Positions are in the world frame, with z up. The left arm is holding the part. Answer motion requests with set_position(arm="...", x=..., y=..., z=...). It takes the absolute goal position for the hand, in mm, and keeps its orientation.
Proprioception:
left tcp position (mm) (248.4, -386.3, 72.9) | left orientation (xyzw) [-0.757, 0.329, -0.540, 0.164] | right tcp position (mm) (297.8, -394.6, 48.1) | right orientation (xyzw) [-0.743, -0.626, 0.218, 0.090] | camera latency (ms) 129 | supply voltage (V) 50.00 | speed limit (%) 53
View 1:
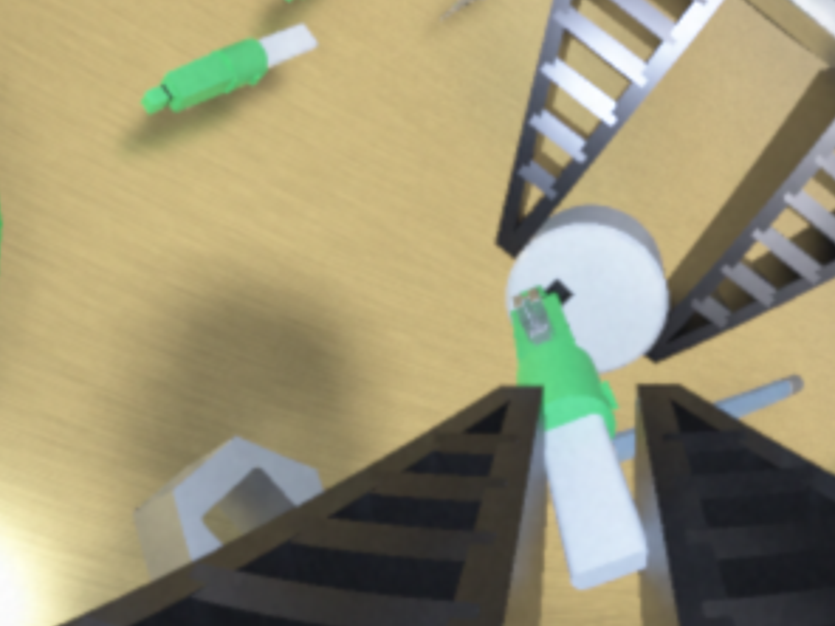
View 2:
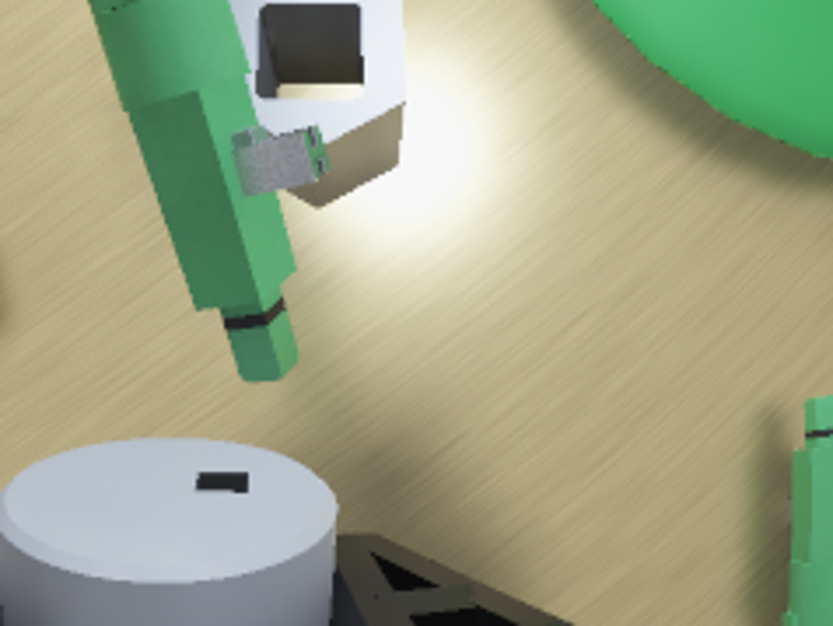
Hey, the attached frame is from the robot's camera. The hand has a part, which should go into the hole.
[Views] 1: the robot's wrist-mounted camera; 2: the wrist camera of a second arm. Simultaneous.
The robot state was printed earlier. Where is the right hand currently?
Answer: (297.8, -394.6, 48.1)
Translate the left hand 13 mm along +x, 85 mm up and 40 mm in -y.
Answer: set_position(arm="left", x=261.4, y=-426.3, z=157.9)
